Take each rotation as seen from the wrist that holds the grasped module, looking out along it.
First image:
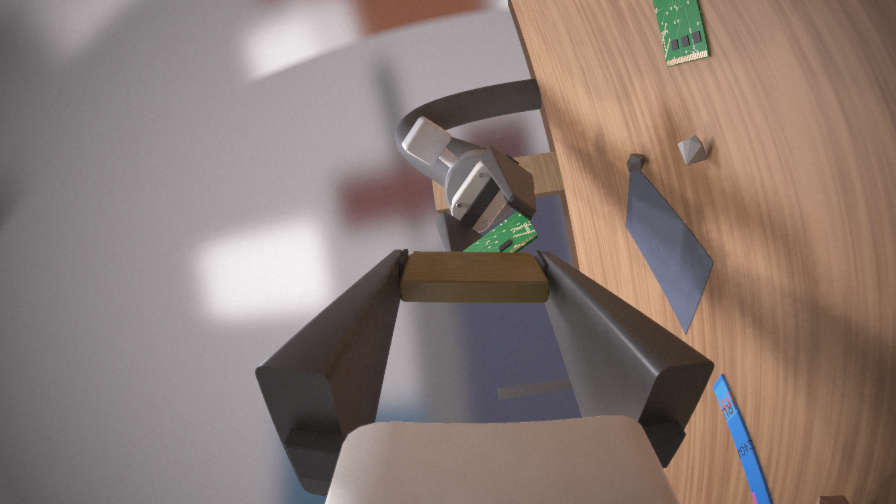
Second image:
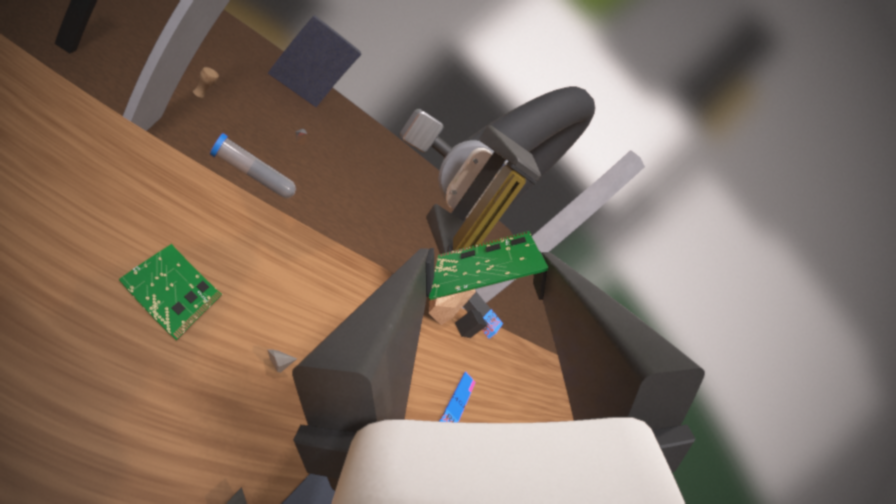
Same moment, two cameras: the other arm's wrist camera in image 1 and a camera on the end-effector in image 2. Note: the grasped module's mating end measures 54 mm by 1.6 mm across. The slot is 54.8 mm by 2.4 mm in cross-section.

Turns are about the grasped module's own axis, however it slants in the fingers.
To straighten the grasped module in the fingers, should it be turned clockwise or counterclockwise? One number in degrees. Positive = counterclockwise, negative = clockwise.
-17
